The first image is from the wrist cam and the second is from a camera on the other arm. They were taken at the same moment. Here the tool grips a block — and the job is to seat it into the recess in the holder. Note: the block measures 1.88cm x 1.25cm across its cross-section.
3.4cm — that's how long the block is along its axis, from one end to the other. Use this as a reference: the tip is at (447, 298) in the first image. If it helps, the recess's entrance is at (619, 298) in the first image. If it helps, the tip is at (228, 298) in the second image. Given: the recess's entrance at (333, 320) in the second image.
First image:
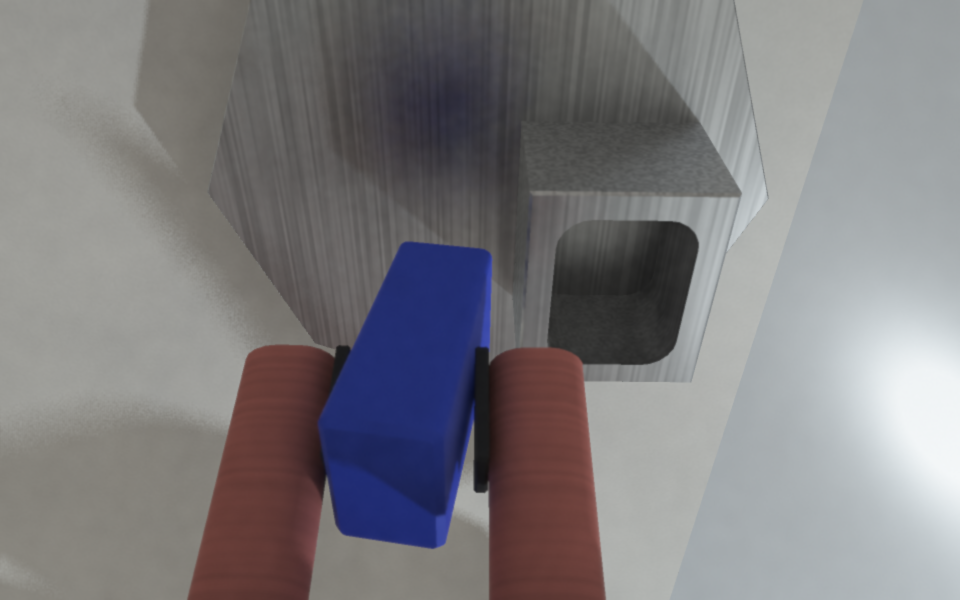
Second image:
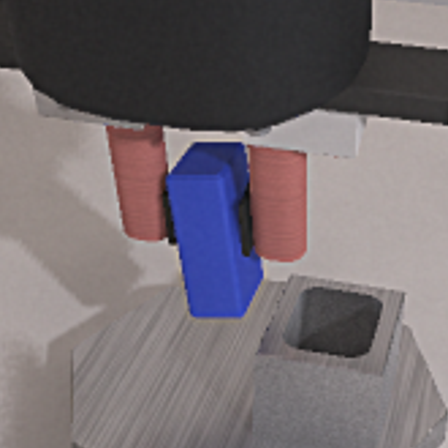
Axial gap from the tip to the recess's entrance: 1.1 mm
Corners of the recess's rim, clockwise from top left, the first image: (558, 219), (705, 221), (671, 365), (544, 363)
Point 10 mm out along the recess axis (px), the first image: (631, 344)
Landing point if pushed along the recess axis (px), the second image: (228, 302)
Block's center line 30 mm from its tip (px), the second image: (208, 173)
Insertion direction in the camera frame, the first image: [0.00, -0.61, 0.79]
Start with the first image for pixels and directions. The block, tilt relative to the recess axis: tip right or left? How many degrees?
Right, 9 degrees
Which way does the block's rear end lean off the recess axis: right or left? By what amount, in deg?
Left, 9 degrees
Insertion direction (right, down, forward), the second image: [-0.04, 0.86, 0.52]
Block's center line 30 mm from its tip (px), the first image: (392, 464)
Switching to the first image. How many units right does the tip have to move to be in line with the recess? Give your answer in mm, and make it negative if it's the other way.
23.9
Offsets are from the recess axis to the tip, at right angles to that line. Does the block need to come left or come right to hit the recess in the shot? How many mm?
Right, 23.9 mm
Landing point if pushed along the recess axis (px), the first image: (447, 293)
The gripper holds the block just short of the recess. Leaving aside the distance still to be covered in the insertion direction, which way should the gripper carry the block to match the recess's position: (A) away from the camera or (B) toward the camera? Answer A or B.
A
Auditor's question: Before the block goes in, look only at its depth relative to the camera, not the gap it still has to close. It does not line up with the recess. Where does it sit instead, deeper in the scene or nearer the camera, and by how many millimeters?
Nearer the camera, 3.7 mm
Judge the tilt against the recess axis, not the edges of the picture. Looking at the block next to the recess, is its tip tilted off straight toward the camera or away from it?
Its tip is tilted off away from the camera.
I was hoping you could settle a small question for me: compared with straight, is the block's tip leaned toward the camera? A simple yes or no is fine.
No
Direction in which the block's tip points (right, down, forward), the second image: [0.11, 0.87, 0.47]
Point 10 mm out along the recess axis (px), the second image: (336, 281)
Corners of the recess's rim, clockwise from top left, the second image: (303, 284), (386, 297), (367, 361), (277, 345)
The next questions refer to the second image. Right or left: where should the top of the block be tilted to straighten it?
right
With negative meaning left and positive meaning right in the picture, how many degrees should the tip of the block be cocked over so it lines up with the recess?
-9°
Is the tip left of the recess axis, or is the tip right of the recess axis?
Left
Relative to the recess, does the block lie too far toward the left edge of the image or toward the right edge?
It lies too far toward the left edge.
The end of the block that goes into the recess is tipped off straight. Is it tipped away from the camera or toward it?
toward
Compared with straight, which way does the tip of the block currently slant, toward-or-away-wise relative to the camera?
Toward the camera
